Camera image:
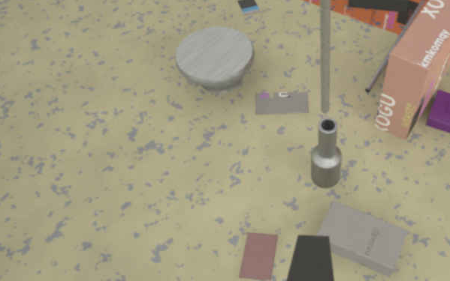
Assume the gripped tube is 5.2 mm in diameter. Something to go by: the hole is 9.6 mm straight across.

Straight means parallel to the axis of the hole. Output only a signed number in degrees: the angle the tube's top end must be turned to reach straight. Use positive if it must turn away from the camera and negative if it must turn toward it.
-3
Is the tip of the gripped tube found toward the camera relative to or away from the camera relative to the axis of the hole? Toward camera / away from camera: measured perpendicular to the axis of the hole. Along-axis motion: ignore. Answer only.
Toward
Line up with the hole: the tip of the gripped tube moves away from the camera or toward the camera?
Away
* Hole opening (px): (328, 125)
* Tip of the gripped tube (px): (325, 110)
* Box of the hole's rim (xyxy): [320, 119, 335, 130]
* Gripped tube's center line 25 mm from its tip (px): (325, 80)
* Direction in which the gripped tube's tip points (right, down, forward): [-0.01, 0.59, 0.81]
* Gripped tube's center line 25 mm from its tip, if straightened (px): (326, 82)
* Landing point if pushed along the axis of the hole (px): (324, 127)
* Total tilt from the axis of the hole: 4°
